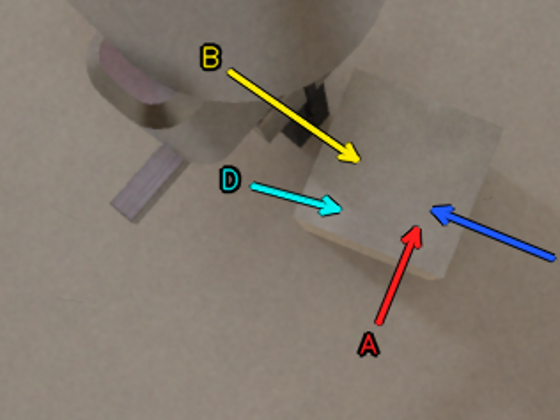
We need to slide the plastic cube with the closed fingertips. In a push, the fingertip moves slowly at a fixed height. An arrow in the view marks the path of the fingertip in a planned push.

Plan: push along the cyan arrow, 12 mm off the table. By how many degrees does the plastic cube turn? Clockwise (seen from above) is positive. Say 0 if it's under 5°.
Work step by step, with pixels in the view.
The push goes from [253, 186] to [337, 209].
In the view, it goes mostly right.
The center of mass is at [395, 184]. Projected to the push's height, it's at [393, 189].
The push's line passes below the center of mass.
Pushing right, below the center of mass, turns it counterclockwise.
Answer: -12
